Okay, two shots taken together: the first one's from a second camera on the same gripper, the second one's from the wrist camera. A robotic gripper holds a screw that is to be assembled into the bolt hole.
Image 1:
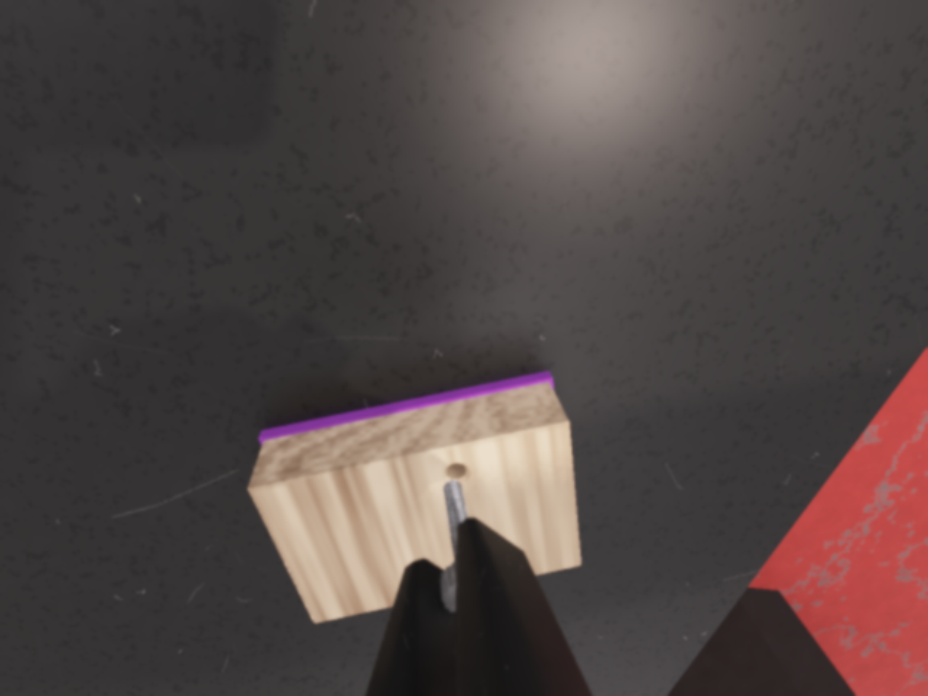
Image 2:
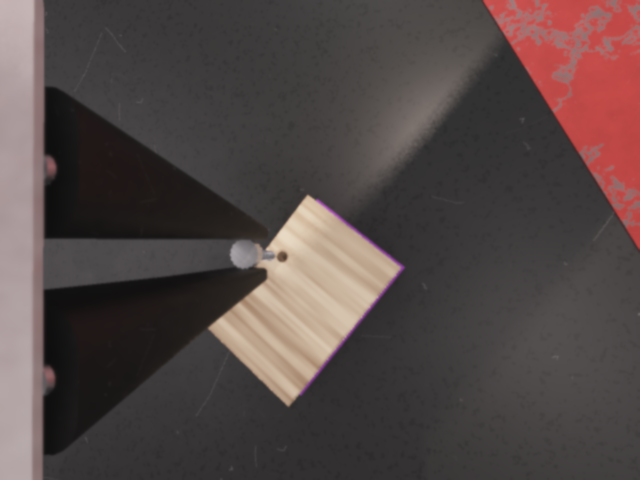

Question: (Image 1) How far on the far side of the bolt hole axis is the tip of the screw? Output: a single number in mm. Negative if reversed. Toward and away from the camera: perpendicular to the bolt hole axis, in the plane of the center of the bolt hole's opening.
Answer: -2
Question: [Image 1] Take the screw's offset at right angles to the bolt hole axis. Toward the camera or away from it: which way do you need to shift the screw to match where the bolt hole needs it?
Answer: Away
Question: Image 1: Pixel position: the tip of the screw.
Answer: (452,486)
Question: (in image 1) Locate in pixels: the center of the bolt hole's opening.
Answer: (456,473)
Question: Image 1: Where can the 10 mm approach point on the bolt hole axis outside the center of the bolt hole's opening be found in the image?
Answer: (460,500)
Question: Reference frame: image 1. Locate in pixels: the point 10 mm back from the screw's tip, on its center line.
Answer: (457,516)
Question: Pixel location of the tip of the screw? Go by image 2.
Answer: (270,255)
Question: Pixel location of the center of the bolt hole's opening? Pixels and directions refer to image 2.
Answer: (281,256)
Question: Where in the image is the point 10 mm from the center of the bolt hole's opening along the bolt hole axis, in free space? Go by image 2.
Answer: (274,256)
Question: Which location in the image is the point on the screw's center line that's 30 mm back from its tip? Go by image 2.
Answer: (245,253)
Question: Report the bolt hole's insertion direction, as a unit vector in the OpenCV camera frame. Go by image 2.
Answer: [0.24, 0.07, 0.97]
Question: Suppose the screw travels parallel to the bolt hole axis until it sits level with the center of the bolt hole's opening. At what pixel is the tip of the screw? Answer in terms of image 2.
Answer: (276,256)
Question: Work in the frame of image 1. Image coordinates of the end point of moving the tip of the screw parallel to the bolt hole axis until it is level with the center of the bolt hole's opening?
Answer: (449,467)
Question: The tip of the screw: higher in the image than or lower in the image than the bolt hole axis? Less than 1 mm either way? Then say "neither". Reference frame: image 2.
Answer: neither
